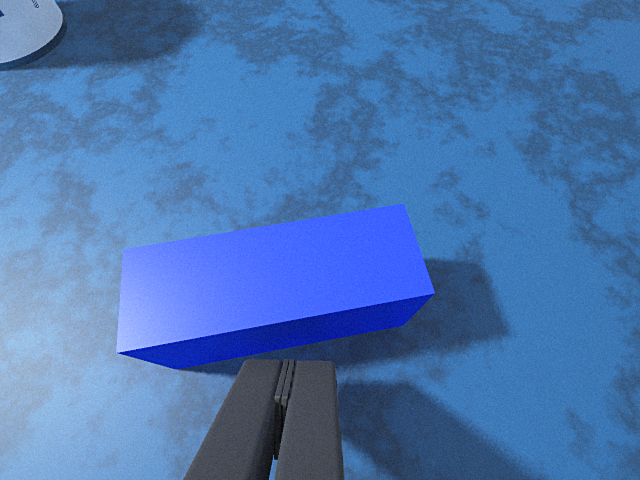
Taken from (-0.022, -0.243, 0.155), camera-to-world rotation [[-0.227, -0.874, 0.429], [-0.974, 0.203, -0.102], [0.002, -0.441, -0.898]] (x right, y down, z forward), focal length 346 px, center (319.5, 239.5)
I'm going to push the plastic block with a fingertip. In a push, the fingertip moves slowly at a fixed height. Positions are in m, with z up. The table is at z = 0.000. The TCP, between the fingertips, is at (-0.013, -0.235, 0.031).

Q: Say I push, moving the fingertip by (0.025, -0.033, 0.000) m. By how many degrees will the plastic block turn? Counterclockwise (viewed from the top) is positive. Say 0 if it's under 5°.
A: 19

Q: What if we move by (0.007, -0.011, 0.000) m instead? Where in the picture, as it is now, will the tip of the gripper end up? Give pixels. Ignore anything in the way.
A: (317, 354)

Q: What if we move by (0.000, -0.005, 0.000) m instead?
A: (304, 380)
